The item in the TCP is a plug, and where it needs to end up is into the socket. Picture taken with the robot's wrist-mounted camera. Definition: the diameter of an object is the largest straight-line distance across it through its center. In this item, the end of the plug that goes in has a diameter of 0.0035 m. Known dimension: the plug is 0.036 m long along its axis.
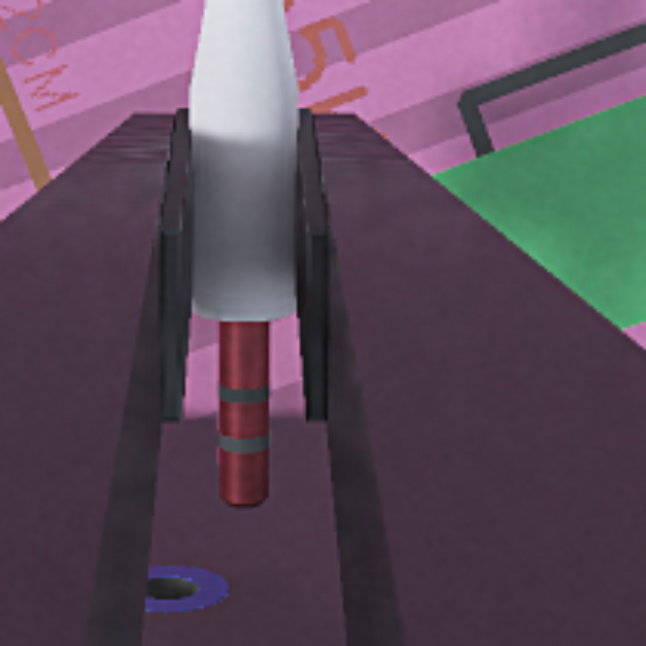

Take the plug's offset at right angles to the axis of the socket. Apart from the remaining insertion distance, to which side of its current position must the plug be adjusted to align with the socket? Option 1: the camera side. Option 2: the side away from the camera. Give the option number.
1

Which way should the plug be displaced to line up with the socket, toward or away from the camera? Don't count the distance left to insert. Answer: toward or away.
toward
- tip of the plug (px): [244, 502]
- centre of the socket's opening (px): [168, 588]
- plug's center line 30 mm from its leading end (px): [244, 75]
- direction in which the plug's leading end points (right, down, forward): [0.00, 0.98, 0.22]

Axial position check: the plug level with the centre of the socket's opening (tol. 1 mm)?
no
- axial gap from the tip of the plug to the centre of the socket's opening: 4 mm
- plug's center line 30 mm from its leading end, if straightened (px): [244, 75]
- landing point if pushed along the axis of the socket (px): [244, 552]
